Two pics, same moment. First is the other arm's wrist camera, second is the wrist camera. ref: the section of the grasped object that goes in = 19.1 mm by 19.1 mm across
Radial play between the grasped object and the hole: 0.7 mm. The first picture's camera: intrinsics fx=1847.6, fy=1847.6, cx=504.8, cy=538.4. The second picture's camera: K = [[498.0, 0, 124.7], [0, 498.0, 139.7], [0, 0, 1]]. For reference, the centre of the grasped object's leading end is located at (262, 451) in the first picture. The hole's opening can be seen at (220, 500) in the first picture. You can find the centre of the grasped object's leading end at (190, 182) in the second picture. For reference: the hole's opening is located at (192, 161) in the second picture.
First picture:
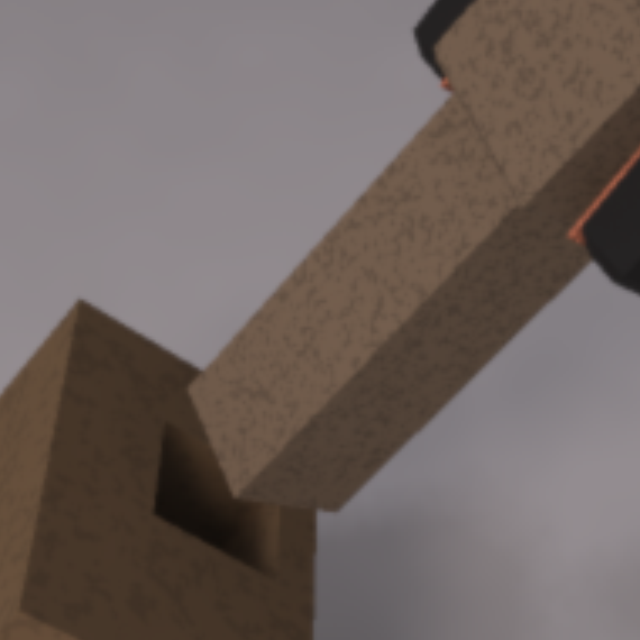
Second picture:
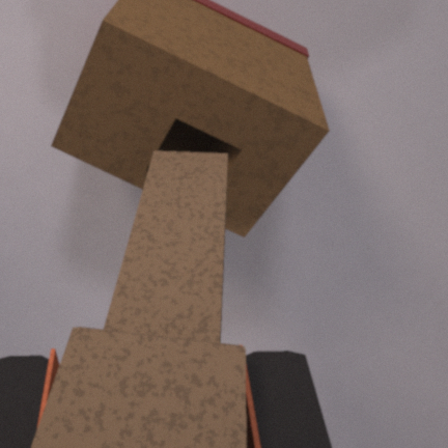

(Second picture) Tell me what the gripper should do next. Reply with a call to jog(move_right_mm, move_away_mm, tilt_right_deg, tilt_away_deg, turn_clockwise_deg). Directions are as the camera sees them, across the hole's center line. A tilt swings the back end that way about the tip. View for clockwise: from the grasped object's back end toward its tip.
jog(-0.5, 0.0, 0, 0, 28)
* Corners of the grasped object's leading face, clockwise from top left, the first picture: (187, 388), (288, 408), (336, 512), (234, 498)
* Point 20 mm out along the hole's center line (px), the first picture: (304, 412)
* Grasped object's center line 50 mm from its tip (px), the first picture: (494, 209)
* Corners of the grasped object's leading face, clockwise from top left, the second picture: (153, 150), (227, 153), (226, 212), (157, 208)
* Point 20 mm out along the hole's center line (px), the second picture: (185, 203)
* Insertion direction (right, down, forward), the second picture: [0.20, -0.50, 0.84]
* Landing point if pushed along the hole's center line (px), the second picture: (193, 161)
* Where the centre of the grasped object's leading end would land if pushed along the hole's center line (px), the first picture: (219, 497)
